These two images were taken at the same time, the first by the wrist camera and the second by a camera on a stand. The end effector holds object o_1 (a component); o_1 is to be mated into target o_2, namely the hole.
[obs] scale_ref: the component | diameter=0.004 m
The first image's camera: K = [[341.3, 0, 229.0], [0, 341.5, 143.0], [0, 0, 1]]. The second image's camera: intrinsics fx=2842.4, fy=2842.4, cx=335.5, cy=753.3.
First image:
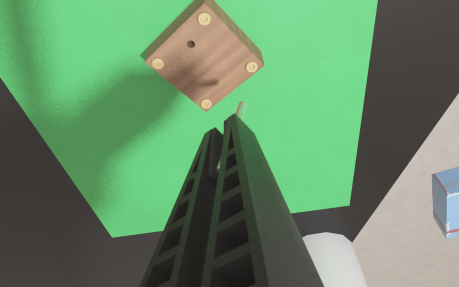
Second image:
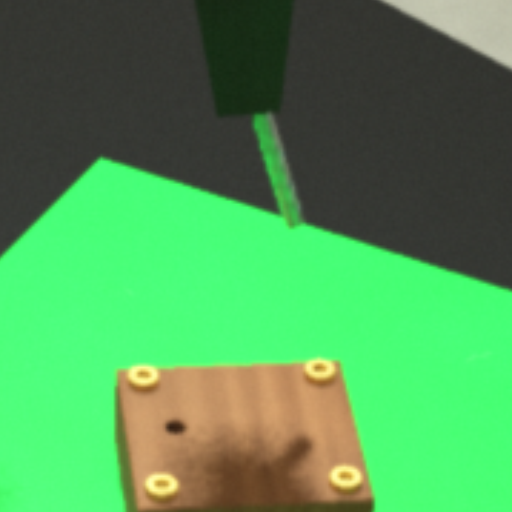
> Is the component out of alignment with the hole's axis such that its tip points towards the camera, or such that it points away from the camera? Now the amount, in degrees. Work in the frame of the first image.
Away, 13 deg
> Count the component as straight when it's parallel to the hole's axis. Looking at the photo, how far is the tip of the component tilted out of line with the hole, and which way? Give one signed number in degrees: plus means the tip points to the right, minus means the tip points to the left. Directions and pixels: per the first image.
12°
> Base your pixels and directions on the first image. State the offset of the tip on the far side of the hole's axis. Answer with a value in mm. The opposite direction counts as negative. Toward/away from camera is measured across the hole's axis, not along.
11
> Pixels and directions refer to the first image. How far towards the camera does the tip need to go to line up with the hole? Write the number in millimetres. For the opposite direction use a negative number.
11
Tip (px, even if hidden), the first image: (242, 104)
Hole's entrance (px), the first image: (190, 44)
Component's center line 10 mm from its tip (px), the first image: (240, 112)
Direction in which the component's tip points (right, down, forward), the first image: [0.15, -0.48, 0.86]
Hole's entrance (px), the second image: (175, 426)
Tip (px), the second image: (295, 224)
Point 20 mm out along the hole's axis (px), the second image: (178, 350)
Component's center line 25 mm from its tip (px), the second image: (264, 125)
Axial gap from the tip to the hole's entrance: 42 mm
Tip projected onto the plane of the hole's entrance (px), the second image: (283, 388)
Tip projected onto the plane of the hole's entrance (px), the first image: (236, 60)
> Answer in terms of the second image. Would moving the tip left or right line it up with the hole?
Left
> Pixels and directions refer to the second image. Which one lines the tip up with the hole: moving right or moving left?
Left
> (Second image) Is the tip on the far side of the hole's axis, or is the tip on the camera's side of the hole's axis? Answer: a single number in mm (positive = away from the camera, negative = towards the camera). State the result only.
15
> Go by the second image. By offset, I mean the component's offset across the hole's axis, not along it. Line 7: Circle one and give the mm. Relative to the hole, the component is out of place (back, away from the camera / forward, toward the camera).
Back, away from the camera, 15 mm
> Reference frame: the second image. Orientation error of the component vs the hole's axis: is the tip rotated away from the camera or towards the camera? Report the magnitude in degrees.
Away, 3 deg
